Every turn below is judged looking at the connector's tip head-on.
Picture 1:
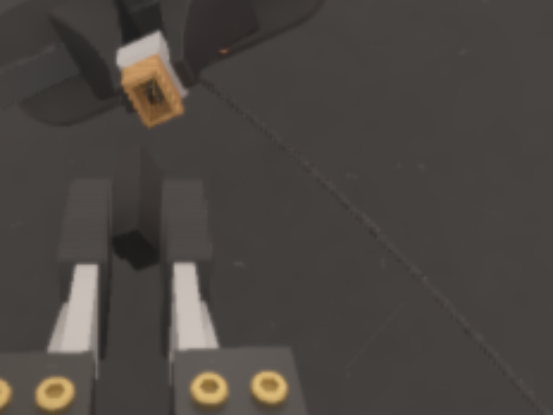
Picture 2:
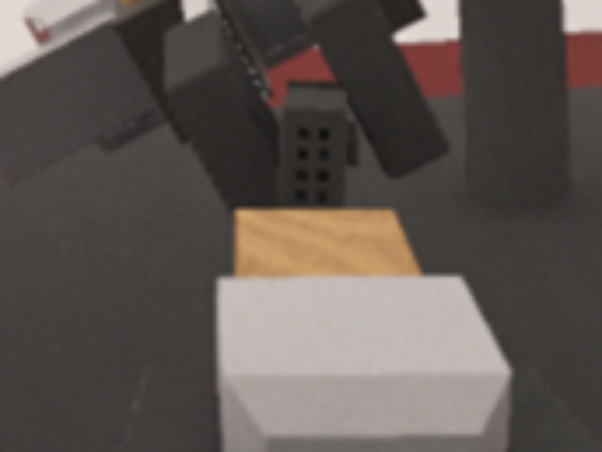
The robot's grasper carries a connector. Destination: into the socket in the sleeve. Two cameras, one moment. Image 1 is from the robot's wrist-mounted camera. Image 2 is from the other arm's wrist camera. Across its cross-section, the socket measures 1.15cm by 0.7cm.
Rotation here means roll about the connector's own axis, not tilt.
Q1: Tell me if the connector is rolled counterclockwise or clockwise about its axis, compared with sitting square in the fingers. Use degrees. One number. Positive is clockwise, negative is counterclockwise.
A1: 30
